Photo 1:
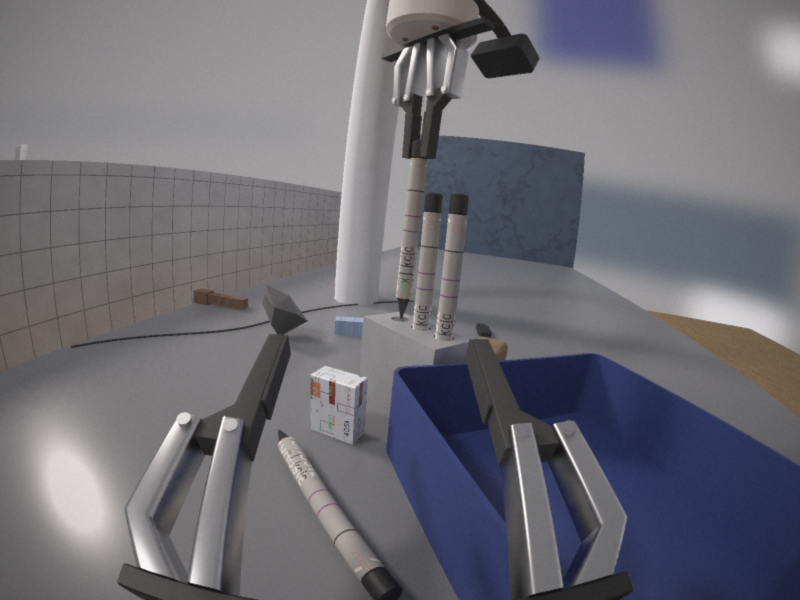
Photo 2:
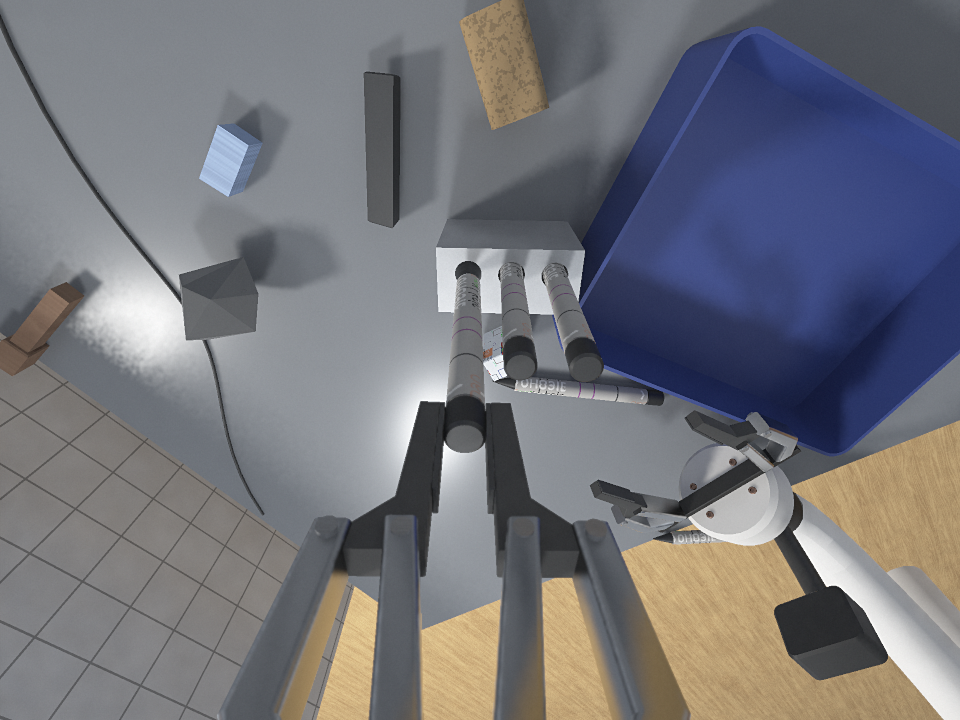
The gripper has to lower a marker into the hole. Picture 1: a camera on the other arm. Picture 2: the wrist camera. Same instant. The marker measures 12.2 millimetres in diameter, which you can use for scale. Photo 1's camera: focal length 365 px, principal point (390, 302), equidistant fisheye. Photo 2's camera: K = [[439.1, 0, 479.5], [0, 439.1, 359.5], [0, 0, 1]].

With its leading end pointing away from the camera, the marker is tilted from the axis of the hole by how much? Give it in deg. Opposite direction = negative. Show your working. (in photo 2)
If it were straight, the marker would be seen about 20° from end-on
It's seen about 20° from end-on
Its tail end leans 20 - 20 = 0°
Final answer: 0
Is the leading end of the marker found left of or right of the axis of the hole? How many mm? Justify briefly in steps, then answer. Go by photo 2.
Leading end at (468, 272), hole at (468, 273)
Gap along the axis ≈ 0.2 mm
Pushed straight in, it lands at (468, 272)
Its miss has a component of 0.1 px right
Scale that way ≈ 1.84 px/mm
Offset = 0.1 / 1.84 = 0.1 mm
Final answer: Right, 0.1 mm
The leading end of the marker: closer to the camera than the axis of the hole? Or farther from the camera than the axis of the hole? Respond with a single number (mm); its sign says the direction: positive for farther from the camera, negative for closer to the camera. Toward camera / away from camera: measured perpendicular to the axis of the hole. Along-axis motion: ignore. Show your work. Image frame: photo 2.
Photo 2: leading end at (468, 272), hole at (468, 273)
Photo 1: leading end at (401, 318), hole at (400, 318)
Let g be the gap along the axis, d the offset away from photo 2's camera, and s the offset to the right in photo 2
s ≈ 0.1 mm
In photo 2 it looks -0.5 mm out along the axis: 0.34 g + 0.94 d = -0.5
In photo 1 it looks 0.2 mm out along the axis: 0.96 g - 0.15 d - 0.23 s = 0.2
Solving: g = 0.1 mm, d = -0.6 mm
Final answer: -0.6
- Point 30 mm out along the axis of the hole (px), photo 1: (404, 280)
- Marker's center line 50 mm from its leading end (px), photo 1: (408, 255)
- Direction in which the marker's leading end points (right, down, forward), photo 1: [-0.10, 0.96, 0.27]
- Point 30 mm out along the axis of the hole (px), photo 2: (465, 294)
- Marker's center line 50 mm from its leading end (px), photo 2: (467, 311)
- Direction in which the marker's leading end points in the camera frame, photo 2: [-0.01, -0.52, 0.86]
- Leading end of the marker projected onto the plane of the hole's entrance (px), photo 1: (401, 318)
